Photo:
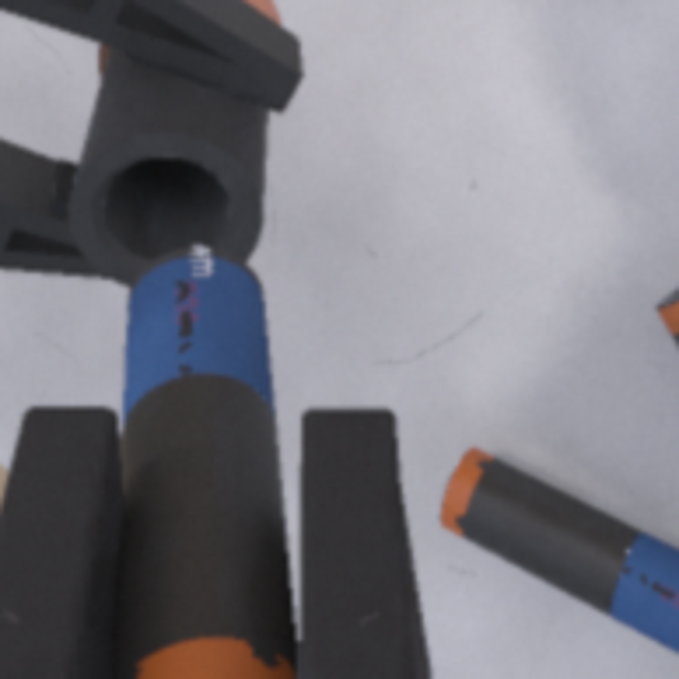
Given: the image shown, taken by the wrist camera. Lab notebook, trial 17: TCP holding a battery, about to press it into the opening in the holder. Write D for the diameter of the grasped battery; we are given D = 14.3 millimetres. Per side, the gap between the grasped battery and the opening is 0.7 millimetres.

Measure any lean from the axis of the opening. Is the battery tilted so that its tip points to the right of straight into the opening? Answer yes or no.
no
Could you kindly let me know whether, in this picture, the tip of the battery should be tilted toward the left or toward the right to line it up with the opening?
The tip should be tilted toward the right.
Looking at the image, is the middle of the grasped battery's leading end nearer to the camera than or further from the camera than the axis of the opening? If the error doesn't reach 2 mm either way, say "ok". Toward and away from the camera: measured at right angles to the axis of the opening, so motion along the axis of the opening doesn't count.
Nearer
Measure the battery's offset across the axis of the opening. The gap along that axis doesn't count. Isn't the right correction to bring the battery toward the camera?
No
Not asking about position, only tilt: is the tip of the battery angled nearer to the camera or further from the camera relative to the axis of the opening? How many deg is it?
Further, 1°
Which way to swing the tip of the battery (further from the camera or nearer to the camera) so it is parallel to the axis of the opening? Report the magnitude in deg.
Nearer, 1°
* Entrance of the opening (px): x=166, y=216
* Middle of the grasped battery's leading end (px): x=196, y=301
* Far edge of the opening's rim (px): x=159, y=268
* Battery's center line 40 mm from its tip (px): x=206, y=643
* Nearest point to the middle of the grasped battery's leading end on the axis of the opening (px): x=144, y=357
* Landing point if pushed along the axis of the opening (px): x=211, y=165
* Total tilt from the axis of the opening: 5°
